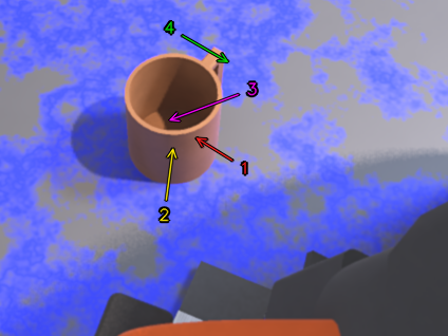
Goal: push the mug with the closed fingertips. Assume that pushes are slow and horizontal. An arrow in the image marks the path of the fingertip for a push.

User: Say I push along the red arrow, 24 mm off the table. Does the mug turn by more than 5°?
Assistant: No

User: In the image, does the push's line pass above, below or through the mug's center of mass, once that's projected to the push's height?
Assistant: Through it

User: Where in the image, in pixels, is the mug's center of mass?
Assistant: (177, 119)

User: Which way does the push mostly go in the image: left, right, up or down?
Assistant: left

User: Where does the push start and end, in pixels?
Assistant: From (232, 160) to (197, 138)
